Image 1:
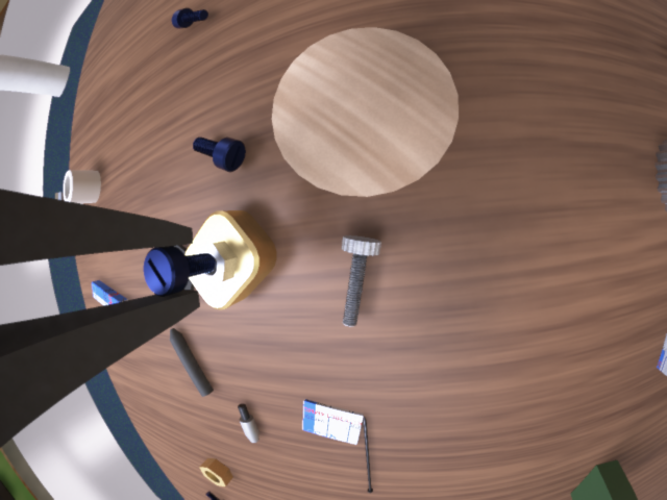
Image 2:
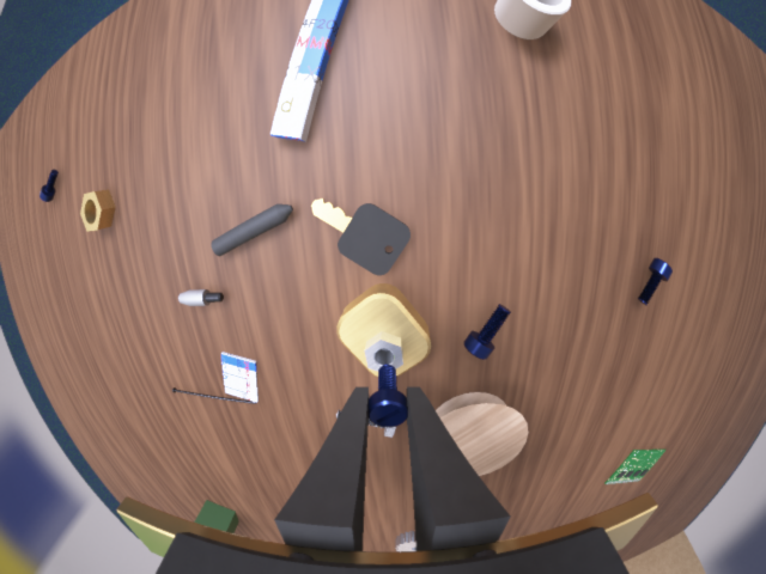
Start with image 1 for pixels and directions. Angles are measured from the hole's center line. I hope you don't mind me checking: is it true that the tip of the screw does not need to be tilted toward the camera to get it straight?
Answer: No
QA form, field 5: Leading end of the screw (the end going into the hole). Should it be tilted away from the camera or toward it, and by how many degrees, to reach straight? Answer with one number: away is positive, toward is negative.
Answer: -7°
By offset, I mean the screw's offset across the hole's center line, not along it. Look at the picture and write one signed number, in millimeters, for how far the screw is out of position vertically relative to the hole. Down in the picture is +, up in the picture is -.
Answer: -1.0 mm
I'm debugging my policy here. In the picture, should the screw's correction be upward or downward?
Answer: Downward
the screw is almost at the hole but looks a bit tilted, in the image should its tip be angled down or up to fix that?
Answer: its tip should be angled up.
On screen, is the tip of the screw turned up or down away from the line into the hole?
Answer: down
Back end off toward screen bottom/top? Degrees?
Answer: Toward screen top, 3°
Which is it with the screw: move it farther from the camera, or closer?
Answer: Move it farther from the camera, 4.2 mm.
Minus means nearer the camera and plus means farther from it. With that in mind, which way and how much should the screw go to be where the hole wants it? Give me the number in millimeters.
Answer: +4.2 mm
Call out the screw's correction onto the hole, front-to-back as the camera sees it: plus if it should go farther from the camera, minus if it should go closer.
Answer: +4.2 mm
